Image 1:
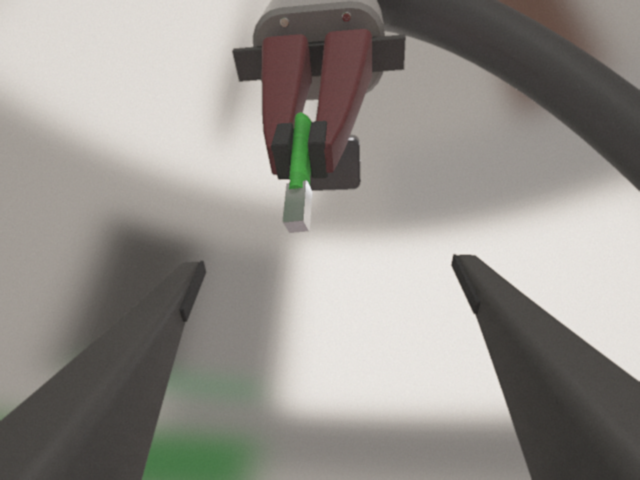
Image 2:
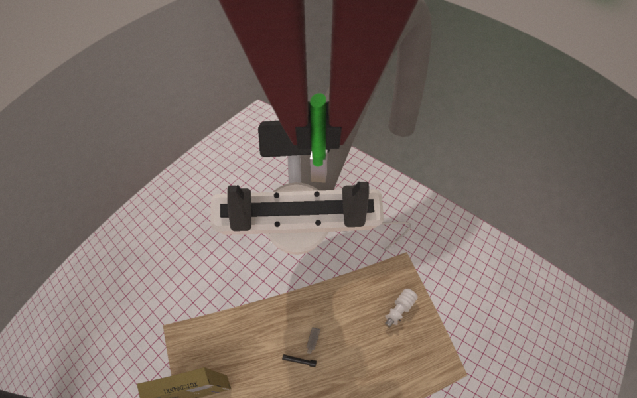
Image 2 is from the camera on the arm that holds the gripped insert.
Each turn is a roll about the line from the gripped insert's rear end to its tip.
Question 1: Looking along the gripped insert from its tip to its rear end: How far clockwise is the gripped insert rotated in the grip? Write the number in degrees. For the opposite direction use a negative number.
-7.7

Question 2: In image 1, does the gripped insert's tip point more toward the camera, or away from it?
Toward
